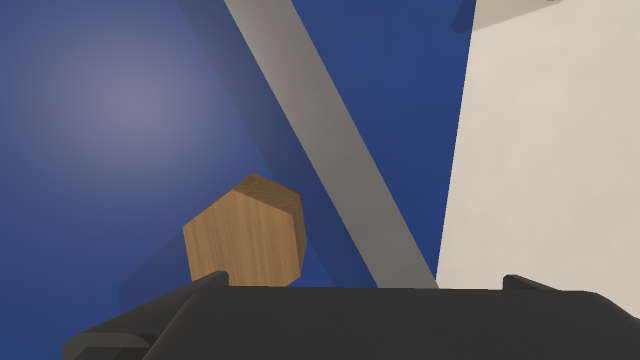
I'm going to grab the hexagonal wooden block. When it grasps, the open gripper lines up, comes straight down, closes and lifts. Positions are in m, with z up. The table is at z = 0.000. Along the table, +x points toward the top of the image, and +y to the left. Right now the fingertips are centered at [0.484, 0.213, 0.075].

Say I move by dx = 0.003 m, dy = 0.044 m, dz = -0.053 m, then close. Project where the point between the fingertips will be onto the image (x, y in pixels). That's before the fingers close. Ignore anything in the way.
[255, 226]

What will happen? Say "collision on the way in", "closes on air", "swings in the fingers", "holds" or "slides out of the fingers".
holds
